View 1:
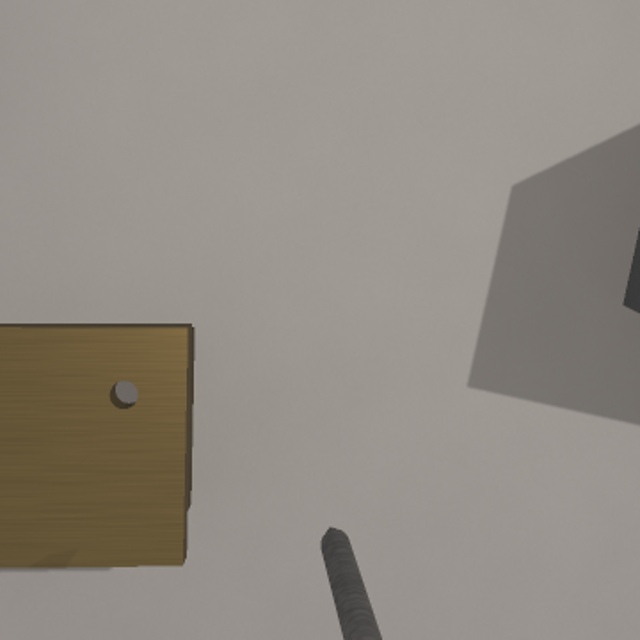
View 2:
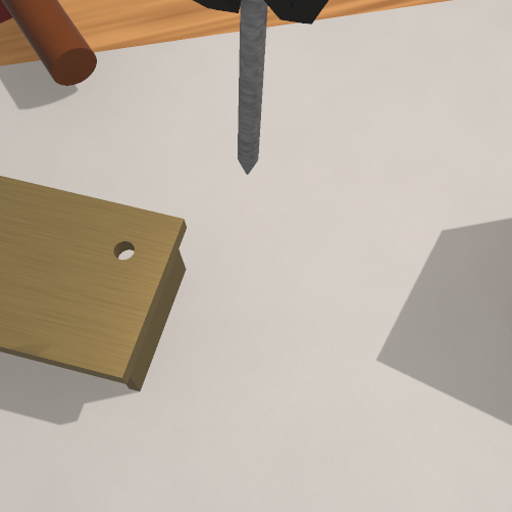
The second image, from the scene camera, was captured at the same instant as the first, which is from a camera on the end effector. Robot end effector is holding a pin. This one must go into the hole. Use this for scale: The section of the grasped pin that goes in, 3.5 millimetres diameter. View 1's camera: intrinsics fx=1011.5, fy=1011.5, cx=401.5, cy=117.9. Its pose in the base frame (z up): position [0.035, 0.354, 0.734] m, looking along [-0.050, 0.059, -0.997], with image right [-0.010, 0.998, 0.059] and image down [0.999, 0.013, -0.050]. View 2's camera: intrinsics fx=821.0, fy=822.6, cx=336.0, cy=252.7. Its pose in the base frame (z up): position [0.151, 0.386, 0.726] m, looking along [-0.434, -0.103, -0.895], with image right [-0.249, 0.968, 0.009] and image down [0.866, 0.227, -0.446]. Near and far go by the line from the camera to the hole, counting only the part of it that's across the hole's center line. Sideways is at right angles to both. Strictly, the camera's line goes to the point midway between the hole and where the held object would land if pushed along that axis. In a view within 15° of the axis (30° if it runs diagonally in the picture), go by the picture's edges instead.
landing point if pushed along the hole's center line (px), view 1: [334, 417]
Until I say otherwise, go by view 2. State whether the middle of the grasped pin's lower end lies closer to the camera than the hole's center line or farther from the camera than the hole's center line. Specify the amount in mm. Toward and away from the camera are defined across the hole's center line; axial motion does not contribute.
closer, 26 mm
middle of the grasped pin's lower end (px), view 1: [330, 528]
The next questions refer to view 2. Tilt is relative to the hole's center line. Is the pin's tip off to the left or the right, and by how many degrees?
The left, 5°
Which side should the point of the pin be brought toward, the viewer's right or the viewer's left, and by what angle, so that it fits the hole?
The viewer's right, 5°
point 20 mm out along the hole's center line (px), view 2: [104, 209]
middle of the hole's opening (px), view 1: [123, 395]
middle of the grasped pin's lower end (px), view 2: [247, 173]
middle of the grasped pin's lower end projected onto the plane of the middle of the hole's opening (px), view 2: [268, 302]
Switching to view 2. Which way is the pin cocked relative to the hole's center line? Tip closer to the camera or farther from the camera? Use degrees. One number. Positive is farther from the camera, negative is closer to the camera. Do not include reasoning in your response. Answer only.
3
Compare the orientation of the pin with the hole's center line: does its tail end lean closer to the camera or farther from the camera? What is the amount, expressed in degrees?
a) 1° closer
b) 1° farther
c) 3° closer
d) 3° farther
c
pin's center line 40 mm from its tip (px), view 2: [253, 16]
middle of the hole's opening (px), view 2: [124, 250]
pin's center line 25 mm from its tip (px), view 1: [355, 613]
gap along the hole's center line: 57 mm
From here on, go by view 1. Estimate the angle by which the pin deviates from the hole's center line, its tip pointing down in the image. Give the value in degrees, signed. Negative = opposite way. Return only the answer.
0
